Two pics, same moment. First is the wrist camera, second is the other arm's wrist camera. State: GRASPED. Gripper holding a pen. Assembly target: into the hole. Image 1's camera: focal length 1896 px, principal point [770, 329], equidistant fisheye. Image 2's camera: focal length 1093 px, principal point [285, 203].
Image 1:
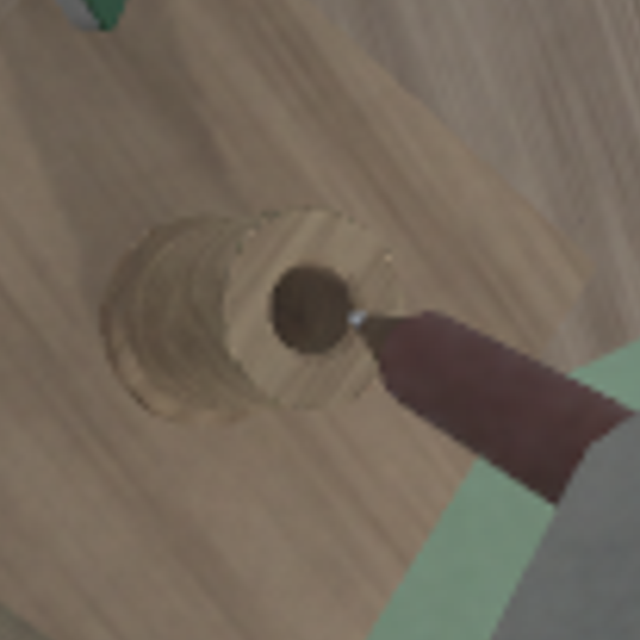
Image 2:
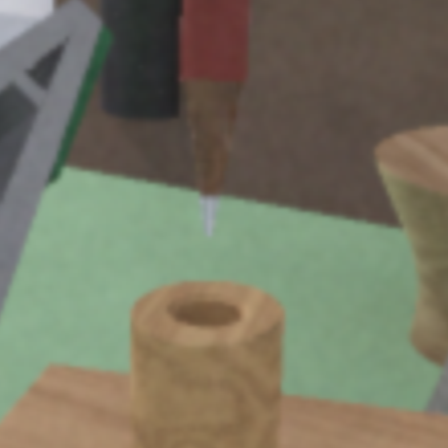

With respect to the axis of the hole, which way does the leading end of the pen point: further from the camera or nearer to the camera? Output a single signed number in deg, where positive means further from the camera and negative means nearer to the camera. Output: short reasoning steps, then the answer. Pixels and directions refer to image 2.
If it were straight, the pen would be seen about 69° from end-on
It's seen about 84° from end-on
Its tail end leans 84 - 69 = 15° further from the camera, so its leading end points nearer to the camera
=> -15
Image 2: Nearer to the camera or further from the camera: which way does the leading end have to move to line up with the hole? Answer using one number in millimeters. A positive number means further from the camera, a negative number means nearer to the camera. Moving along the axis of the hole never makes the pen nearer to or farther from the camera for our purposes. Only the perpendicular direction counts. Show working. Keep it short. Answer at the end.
Image 2: leading end at [208, 234], hole at [208, 309]
Image 1: leading end at [354, 318], hole at [314, 308]
Let g be the gap along the axis, d the offset away from image 2's camera, and s the offset to the right in image 2
s ≈ -0.2 mm
In image 2 it looks 10.8 mm out along the axis: 0.91 g + 0.42 d = 10.8
In image 1 it looks 1.5 mm across the axis (down is positive): 0.87 d - 0.49 s = 1.5
Solving: g = 11.1 mm, d = 1.6 mm
=> -1.6
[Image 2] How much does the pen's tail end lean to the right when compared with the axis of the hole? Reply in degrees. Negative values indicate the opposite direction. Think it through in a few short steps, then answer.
Leading end at [208, 234]
30 mm back along its center line: [215, 27]
If it were straight, that would be at [212, 29]
The difference has a component of 3.5 px to the right
At about 7.16 px/mm, that's 3.5 / 7.16 = 0.5 mm
Its tail end leans asin(0.5 / 30) = 1° that way, so its leading end points to the left
=> 1
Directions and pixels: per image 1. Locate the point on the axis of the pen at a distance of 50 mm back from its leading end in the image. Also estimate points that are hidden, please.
[546, 431]
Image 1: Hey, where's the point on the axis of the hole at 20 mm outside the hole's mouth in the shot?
[395, 298]
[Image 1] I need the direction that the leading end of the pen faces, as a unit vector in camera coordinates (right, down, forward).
[-0.51, -0.19, 0.84]
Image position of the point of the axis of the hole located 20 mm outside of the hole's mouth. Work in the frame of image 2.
[210, 180]
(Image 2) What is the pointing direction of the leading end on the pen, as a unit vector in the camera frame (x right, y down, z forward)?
[-0.04, 1.00, 0.08]
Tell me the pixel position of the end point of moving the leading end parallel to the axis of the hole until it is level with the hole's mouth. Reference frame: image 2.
[207, 304]
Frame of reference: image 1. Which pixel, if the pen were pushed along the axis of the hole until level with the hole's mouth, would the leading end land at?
[311, 322]
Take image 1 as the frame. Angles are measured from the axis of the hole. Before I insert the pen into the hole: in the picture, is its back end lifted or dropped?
Dropped
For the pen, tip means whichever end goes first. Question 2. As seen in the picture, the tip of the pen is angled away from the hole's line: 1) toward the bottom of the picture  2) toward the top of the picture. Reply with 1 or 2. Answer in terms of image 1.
2
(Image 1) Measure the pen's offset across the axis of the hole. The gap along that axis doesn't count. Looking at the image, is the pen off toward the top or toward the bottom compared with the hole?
It's off toward the bottom of the image.
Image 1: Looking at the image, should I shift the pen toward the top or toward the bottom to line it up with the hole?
Shift it toward the top of the image.
